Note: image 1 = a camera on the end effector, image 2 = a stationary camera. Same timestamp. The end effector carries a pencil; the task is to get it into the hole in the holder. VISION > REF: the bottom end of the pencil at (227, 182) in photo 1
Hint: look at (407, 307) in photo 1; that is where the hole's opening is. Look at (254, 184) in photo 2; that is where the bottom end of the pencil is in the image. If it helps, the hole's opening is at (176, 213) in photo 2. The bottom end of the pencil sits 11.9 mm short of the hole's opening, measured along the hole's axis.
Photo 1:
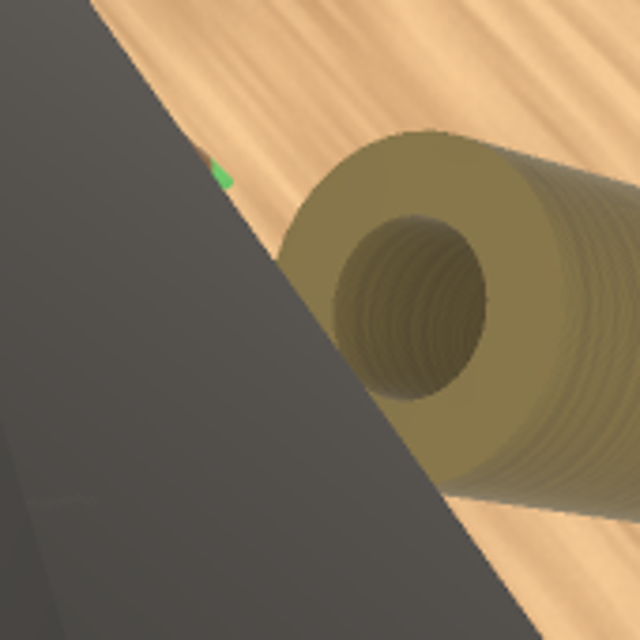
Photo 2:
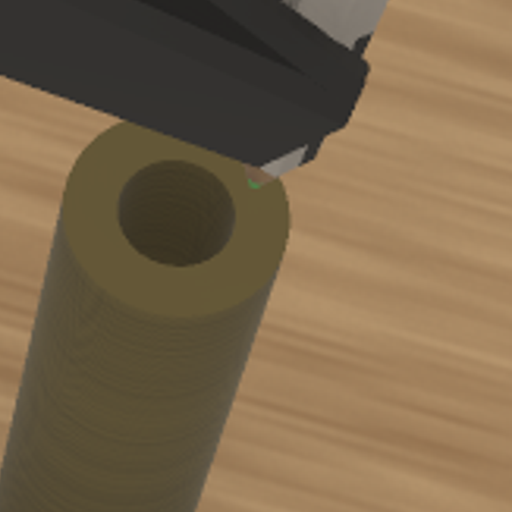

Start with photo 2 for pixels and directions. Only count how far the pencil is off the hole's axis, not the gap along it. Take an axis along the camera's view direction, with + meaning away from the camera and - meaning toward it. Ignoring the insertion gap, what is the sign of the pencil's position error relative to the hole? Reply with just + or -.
-
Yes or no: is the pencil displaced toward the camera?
Yes
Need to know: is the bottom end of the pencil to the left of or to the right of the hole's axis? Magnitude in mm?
5 mm right
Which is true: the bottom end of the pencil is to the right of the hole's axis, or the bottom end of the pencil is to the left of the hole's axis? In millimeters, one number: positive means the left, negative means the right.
-5
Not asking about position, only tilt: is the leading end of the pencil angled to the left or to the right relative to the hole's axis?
Left
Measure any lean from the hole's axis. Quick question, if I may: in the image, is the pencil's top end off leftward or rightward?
It is off 2° rightward.
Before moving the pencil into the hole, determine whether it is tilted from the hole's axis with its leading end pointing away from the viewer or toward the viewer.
Away
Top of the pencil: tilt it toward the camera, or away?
Away
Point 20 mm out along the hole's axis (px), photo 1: (155, 253)
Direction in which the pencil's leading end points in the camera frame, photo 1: [0.73, 0.25, 0.63]
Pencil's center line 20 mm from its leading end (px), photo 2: (298, 82)
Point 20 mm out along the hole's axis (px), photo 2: (208, 100)
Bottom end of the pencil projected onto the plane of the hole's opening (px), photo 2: (233, 248)
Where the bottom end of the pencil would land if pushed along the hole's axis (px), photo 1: (370, 217)
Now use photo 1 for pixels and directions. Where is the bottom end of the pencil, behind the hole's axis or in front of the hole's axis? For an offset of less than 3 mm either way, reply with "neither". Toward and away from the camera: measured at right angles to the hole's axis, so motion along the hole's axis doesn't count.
Behind
